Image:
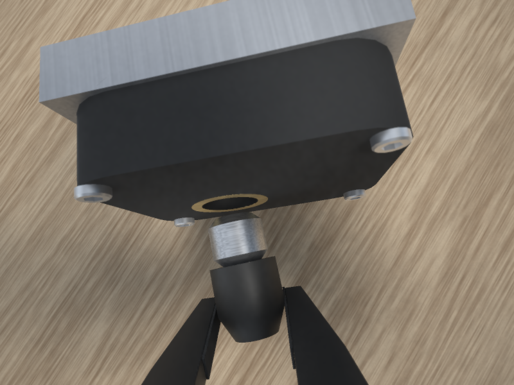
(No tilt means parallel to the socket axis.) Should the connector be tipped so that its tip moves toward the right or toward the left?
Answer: Its tip should move toward the right.
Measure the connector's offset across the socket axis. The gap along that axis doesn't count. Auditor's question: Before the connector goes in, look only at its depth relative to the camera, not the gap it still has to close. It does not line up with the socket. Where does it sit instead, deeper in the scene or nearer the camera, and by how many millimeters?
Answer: Deeper in the scene, 2.5 mm
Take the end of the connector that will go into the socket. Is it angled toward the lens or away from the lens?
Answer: Toward the lens
